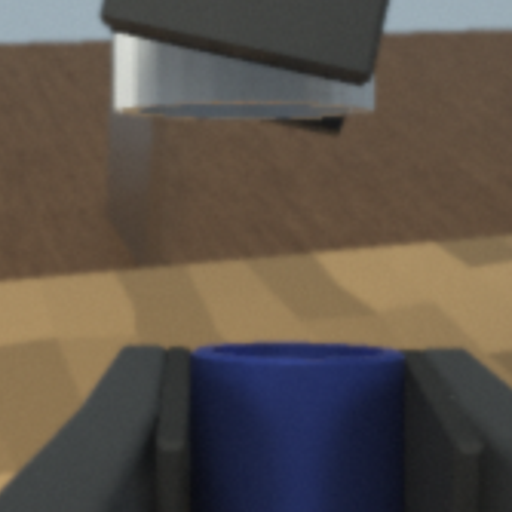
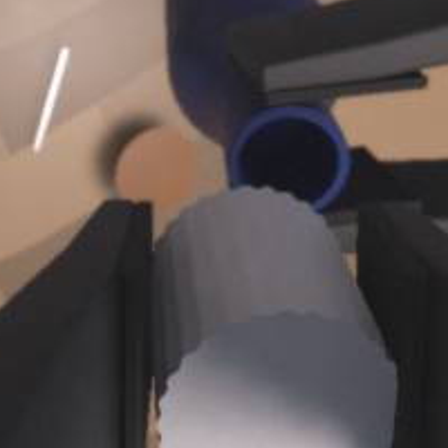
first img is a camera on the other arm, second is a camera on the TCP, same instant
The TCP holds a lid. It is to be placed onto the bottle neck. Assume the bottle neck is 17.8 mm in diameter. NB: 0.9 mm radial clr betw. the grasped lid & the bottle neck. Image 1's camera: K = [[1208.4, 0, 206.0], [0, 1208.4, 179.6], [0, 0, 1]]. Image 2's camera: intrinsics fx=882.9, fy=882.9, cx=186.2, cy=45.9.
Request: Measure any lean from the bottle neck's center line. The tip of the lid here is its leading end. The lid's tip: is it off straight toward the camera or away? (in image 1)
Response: Away, by 3°.
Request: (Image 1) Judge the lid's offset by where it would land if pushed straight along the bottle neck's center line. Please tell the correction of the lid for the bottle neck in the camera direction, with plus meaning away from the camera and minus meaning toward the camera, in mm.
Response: -8 mm
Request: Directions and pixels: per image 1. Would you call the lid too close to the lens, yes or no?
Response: No
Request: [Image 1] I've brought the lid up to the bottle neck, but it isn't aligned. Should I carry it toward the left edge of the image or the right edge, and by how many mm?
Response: The right edge, 5 mm
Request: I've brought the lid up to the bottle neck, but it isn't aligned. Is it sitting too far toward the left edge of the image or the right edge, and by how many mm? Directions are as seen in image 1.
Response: The left edge, 5 mm
